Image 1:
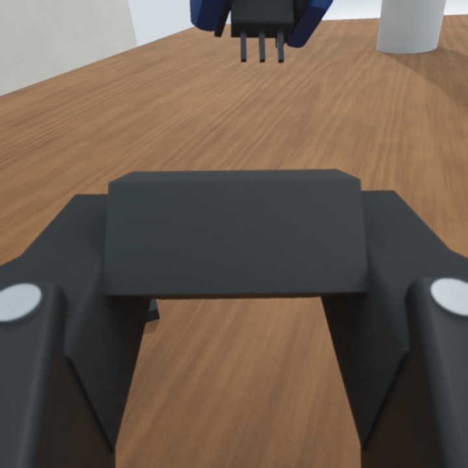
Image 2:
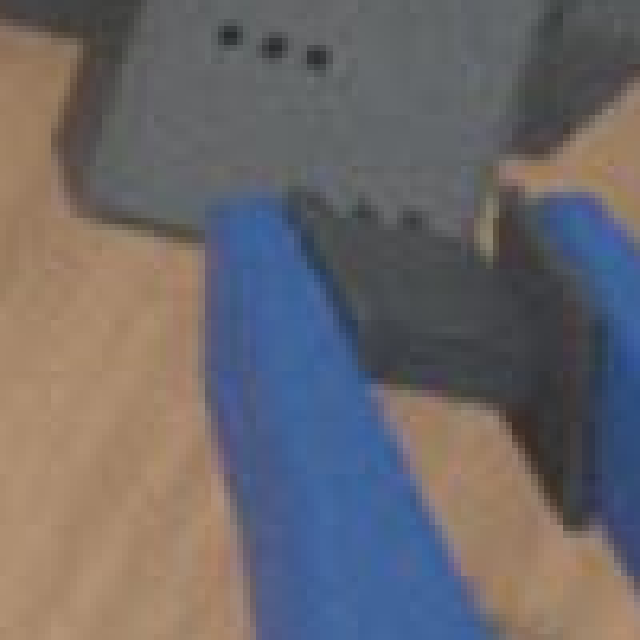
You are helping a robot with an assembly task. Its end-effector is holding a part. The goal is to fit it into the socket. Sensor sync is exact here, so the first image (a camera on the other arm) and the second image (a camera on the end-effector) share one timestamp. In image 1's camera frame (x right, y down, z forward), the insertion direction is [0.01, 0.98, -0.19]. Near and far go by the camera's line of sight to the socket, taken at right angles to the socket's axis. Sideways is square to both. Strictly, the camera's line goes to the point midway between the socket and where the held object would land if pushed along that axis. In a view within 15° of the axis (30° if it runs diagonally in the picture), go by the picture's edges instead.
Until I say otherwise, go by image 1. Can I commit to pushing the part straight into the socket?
No. Turn the part 3° clockwise, as seen from its tail end. Then push it straight in.

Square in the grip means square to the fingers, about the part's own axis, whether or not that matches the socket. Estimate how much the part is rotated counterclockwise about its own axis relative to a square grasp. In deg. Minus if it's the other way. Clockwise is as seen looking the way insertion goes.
-13
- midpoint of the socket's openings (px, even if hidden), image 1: [266, 202]
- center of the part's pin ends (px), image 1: [262, 60]
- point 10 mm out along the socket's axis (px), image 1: [264, 148]
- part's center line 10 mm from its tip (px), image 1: [260, 14]
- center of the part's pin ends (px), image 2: [360, 209]
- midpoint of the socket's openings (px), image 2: [274, 49]
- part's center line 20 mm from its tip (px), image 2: [441, 359]
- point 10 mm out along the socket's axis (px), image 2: [303, 103]
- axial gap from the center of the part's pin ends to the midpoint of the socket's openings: 2.7 cm
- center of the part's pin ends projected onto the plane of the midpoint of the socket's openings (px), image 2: [273, 47]
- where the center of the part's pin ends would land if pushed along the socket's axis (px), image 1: [266, 202]
